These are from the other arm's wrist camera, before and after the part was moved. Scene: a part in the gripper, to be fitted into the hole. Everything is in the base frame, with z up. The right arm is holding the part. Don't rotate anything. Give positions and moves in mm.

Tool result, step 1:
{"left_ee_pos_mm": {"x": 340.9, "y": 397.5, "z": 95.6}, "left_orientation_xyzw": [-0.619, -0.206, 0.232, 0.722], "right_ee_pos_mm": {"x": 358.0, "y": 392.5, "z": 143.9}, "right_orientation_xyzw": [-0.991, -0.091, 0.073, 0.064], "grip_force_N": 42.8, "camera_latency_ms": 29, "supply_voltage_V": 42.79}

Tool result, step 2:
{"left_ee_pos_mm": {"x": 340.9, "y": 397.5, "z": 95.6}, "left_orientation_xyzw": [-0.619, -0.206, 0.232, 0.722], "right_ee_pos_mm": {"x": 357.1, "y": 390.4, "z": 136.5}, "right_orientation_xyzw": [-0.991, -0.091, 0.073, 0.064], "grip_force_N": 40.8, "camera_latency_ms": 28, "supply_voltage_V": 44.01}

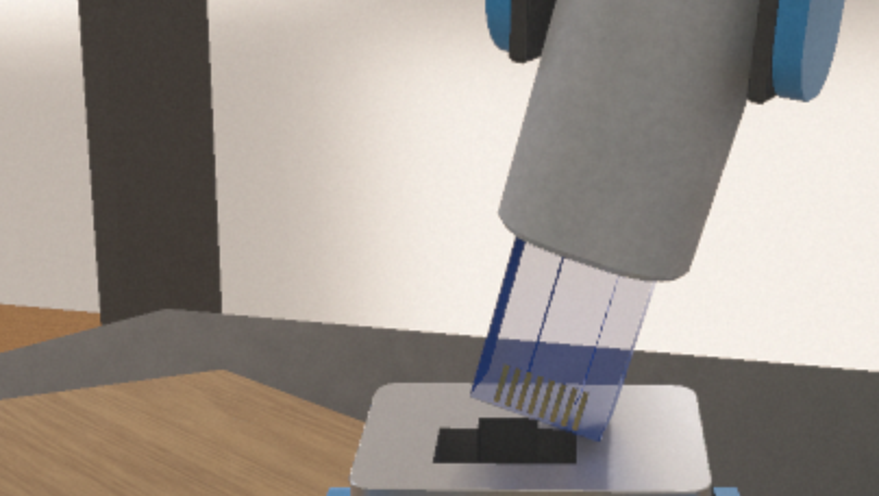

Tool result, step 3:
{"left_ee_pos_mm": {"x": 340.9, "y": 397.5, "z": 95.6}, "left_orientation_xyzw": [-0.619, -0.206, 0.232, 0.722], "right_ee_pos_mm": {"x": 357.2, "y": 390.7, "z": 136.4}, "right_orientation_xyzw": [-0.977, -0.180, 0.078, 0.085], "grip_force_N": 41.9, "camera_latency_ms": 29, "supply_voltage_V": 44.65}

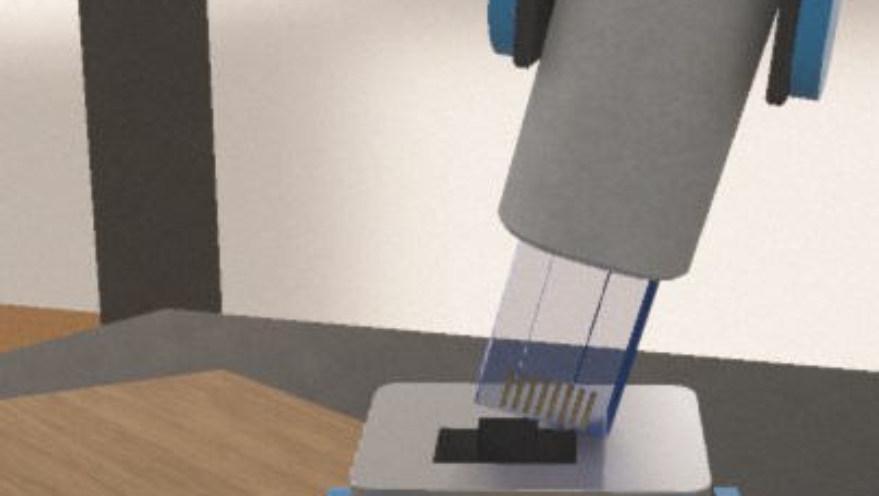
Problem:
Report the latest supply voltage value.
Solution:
44.65 V
